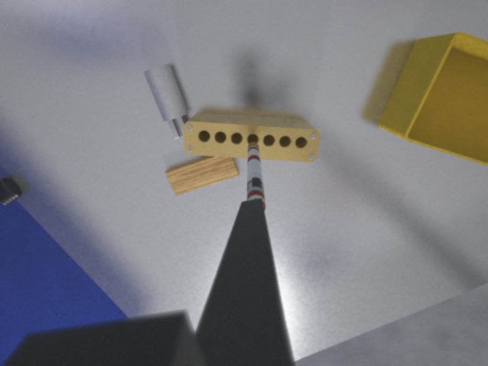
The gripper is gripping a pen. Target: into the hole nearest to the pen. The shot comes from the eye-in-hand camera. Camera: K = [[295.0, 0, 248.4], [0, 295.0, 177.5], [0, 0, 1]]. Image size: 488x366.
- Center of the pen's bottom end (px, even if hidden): (253, 147)
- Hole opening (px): (252, 139)
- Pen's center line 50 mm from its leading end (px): (254, 166)
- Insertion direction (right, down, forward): [0.00, -0.36, 0.93]

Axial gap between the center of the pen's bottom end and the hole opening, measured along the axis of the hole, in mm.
Can't tell exactly from nearly end-on: roughly 20 to 48 mm. A look from the side would settle it.
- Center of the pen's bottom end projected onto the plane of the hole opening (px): (252, 139)

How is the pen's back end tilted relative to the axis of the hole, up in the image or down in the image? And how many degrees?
0°

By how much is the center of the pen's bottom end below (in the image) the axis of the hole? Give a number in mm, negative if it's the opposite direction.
0
